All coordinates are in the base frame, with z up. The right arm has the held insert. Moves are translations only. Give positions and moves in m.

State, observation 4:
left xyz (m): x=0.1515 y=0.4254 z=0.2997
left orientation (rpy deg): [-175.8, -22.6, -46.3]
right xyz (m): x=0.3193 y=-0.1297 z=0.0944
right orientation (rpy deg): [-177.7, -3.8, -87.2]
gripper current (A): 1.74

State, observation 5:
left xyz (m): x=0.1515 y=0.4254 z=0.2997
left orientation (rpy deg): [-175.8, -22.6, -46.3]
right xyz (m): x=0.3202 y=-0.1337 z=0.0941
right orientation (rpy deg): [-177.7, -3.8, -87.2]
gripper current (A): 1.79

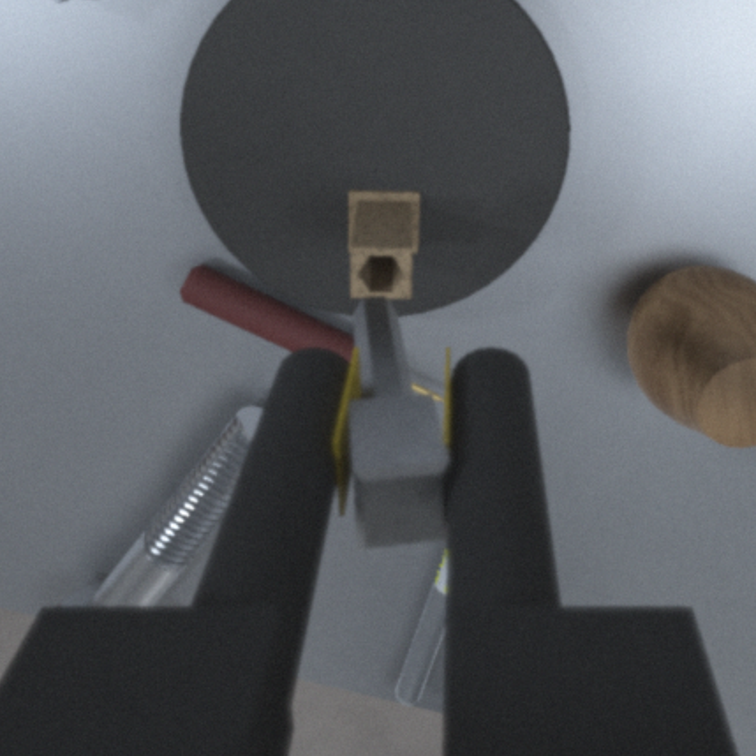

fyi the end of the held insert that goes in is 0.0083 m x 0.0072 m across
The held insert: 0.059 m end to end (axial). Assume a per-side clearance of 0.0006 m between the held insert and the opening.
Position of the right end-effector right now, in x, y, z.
x=0.3202 y=-0.1337 z=0.0941

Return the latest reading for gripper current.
1.79 A

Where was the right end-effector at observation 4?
x=0.3193 y=-0.1297 z=0.0944
